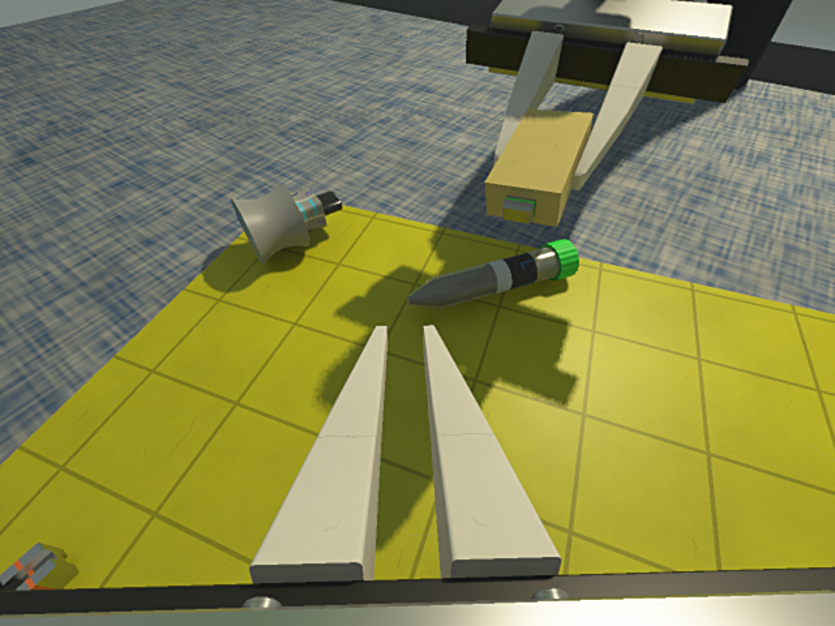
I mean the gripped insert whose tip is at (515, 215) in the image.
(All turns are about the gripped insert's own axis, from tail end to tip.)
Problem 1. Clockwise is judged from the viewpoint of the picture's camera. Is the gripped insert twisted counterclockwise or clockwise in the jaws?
Counterclockwise

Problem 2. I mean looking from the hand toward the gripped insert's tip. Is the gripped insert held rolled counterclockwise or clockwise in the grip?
Clockwise
